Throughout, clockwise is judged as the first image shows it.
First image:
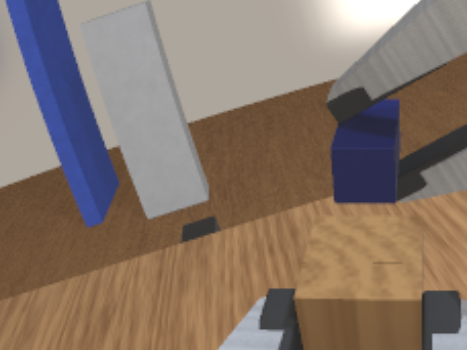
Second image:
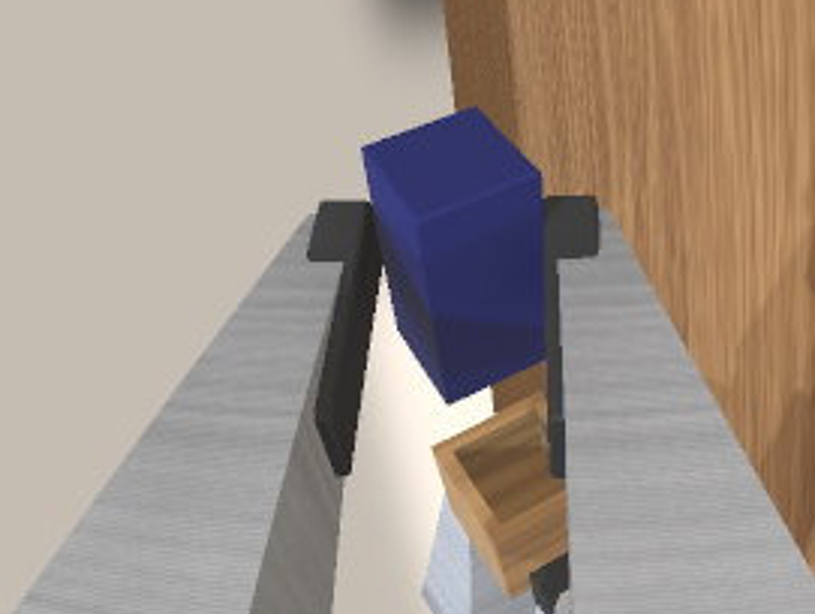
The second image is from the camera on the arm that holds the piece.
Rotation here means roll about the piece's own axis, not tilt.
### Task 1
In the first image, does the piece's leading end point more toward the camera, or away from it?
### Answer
Toward
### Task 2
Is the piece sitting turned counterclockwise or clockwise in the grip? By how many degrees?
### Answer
Clockwise, 31°
